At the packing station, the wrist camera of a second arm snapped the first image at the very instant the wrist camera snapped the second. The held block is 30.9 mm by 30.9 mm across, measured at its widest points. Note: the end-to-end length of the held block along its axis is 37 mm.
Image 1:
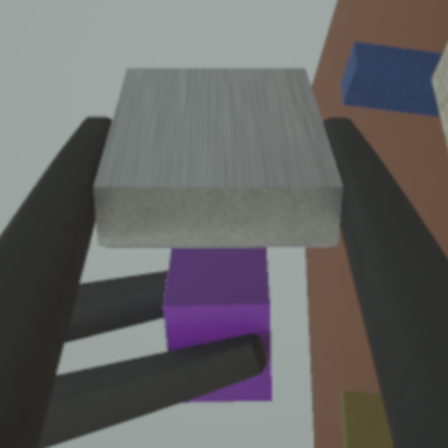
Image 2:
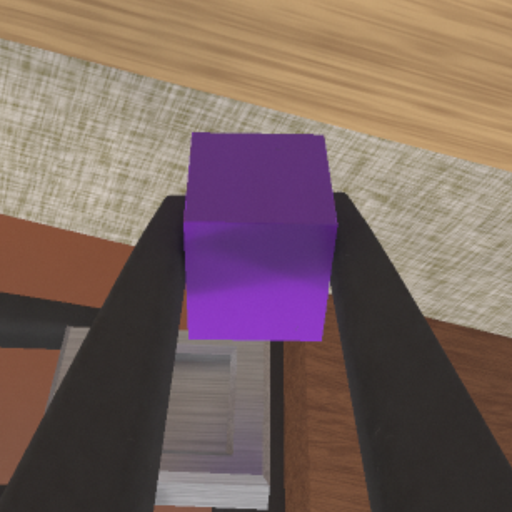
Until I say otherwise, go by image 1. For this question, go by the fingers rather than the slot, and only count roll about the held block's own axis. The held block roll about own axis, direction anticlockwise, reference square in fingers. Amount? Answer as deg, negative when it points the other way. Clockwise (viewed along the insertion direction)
0.1
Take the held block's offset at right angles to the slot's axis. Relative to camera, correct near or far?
Near
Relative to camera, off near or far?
Far
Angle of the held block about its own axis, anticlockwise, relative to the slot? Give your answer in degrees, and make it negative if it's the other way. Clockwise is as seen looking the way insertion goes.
1.7
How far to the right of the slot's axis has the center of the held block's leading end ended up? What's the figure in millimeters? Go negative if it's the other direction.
0.1
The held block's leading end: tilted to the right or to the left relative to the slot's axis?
Left
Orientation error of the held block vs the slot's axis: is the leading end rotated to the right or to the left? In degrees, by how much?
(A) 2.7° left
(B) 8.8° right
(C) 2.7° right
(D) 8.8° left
A
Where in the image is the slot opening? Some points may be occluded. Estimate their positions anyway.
(217, 167)
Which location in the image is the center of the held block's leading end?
(217, 272)
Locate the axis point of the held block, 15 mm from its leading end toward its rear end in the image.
(219, 311)
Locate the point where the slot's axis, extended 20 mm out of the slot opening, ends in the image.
(217, 234)
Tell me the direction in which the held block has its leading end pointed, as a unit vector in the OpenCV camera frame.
[-0.04, -0.92, -0.40]
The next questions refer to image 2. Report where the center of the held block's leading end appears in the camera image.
(254, 290)
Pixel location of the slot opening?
(174, 395)
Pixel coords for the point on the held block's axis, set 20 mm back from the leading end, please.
(256, 232)
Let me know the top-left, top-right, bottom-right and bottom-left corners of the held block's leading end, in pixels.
(195, 246), (311, 247), (321, 341), (188, 340)
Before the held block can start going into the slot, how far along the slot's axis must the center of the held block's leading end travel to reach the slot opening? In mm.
48.6 mm
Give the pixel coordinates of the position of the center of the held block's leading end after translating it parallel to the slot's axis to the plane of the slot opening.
(248, 397)
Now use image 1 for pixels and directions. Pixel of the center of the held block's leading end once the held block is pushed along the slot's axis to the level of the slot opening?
(218, 129)
